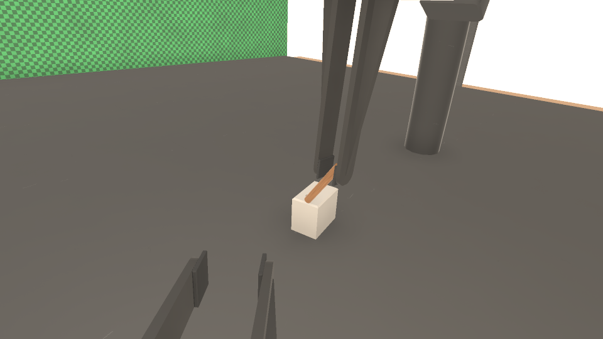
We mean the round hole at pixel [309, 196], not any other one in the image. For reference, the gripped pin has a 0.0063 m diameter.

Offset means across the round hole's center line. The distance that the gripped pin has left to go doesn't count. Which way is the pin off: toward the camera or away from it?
Toward the camera, 10.4 mm.
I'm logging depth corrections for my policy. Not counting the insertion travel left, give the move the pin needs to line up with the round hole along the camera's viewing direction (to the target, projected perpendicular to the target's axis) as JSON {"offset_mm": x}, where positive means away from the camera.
{"offset_mm": 10.4}
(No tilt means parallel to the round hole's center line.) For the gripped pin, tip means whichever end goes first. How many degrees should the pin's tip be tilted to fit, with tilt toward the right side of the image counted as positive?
25.0°
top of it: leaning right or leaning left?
right
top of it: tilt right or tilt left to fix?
left
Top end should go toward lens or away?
away
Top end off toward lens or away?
toward
